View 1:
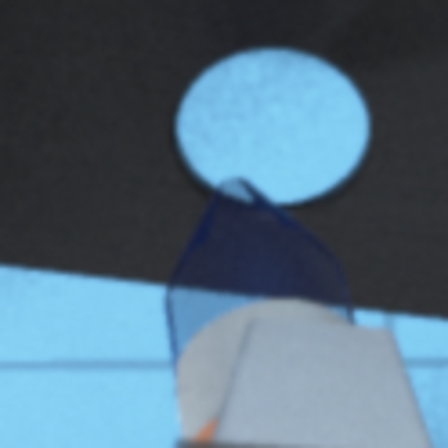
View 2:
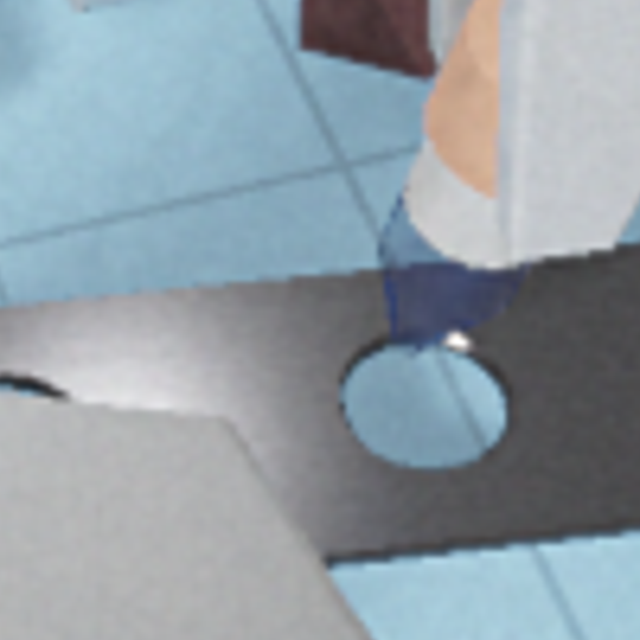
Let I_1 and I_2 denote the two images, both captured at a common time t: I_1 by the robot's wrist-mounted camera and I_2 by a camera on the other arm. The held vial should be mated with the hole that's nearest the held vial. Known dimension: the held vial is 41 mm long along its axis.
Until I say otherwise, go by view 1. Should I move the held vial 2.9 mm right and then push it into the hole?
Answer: Not yet. Swing the held vial's tail end 9° left and 4° closer to the camera, pivoting on its tip. Then make that move, and slide it straight in.
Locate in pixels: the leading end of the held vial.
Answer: [234, 194]
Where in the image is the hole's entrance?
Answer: [272, 136]
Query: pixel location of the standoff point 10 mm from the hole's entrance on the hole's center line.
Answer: [271, 206]
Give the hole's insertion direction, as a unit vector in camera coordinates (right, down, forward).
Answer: [-0.01, -0.47, 0.88]
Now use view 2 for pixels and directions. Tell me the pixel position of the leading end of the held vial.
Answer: [408, 341]
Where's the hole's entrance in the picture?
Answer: [425, 398]
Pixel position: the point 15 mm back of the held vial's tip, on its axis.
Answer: [459, 242]
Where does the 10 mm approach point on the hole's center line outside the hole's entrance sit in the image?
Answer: [440, 334]
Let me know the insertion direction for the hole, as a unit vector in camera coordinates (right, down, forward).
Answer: [-0.02, 0.55, 0.83]
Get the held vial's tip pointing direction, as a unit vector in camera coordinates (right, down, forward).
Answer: [-0.19, 0.53, 0.83]
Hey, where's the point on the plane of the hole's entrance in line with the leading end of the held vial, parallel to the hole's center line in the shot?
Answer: [395, 400]
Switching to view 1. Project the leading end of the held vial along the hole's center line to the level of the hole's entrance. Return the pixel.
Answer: [238, 130]
